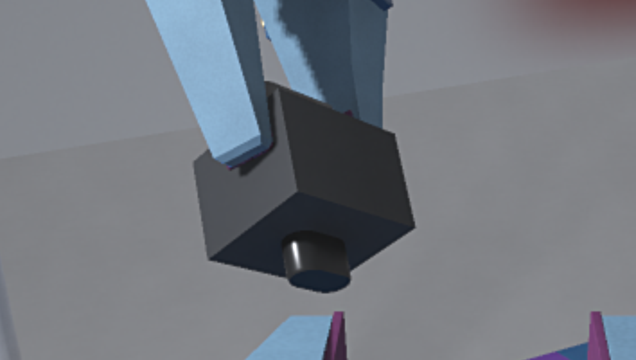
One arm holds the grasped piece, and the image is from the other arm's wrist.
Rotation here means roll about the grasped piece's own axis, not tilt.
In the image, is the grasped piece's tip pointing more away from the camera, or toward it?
toward
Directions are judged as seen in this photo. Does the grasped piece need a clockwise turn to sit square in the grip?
yes
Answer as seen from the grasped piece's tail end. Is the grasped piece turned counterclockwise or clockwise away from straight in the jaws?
clockwise
